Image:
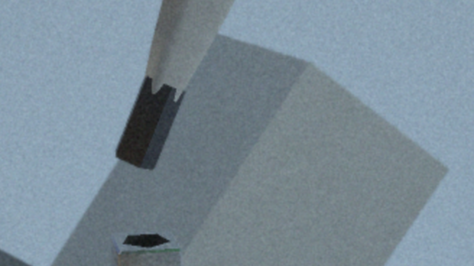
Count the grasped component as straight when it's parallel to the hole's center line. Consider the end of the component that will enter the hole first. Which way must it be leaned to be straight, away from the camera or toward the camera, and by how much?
Away from the camera, 4°
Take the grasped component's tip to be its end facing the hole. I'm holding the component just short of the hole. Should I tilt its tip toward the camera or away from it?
Away from the camera.
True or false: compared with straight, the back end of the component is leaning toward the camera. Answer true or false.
false
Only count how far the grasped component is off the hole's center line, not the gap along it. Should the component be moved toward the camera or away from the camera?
toward the camera
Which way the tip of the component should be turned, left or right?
It should be turned to the right.
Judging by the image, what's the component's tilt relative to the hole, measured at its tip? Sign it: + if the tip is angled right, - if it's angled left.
-22°
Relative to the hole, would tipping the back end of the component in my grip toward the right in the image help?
No
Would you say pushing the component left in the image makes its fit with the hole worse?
Yes
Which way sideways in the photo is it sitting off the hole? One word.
left
